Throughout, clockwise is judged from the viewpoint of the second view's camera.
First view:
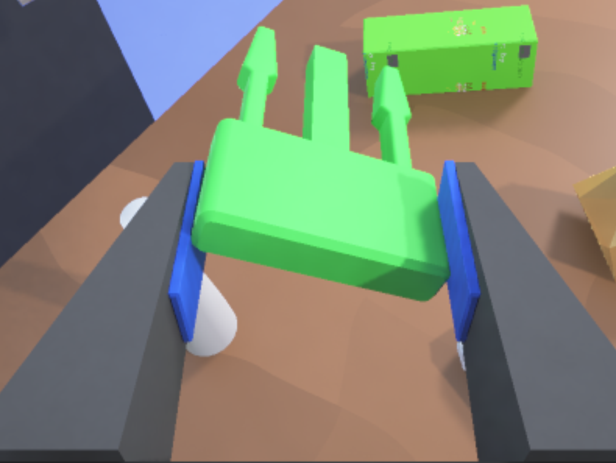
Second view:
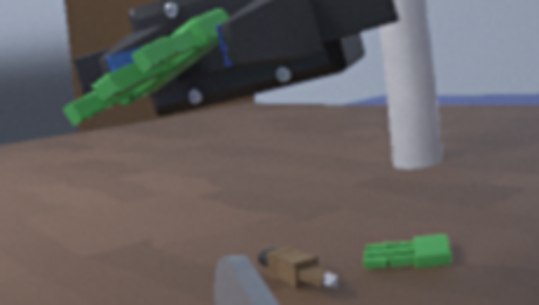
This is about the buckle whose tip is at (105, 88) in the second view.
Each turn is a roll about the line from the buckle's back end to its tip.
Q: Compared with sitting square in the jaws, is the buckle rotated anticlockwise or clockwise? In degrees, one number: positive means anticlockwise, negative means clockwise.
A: 20
